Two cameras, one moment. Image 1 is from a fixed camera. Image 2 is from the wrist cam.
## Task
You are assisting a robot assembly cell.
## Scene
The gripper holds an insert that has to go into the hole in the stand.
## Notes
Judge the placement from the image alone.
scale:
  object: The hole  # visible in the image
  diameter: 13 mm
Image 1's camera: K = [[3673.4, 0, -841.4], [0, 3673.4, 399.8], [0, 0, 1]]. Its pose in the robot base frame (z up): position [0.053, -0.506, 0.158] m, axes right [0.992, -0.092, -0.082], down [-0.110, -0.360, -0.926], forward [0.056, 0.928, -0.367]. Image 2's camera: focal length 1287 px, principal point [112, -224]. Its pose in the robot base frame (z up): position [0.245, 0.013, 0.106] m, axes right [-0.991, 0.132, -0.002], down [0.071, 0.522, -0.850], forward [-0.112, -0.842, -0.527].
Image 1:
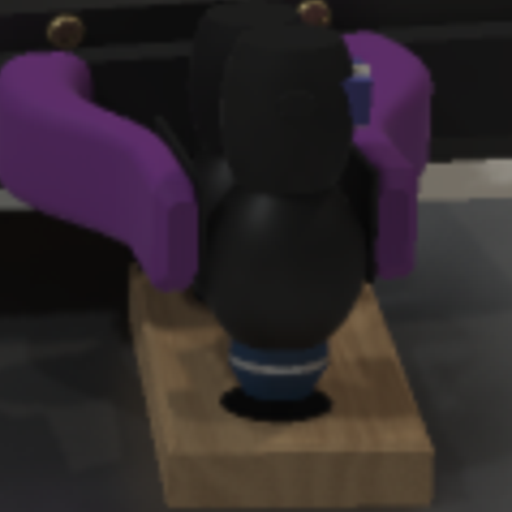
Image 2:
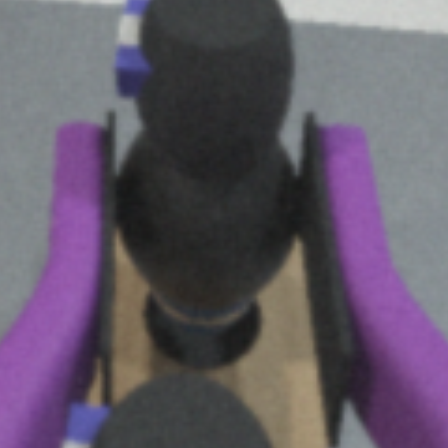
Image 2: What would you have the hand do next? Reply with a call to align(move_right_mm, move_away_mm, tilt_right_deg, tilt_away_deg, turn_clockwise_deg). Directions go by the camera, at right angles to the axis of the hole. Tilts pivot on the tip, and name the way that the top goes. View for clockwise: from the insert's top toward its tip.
align(0.0, -0.4, 0, 1, 0)
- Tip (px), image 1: [277, 389]
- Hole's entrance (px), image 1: [276, 402]
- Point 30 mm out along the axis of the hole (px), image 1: [283, 181]
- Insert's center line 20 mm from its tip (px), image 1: [282, 241]
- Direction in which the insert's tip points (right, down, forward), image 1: [0.07, 0.93, 0.35]
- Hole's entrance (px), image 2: [202, 314]
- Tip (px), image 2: [202, 301]
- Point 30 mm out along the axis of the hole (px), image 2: [212, 135]
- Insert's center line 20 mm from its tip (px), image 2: [207, 187]
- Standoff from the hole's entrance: 2.0 mm
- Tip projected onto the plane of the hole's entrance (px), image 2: [202, 311]
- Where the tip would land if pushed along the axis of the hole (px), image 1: [276, 403]
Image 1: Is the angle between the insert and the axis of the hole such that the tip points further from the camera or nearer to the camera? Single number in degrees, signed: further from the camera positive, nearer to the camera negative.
-1
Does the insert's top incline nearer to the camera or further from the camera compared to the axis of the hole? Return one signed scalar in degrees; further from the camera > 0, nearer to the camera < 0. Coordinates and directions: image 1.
1
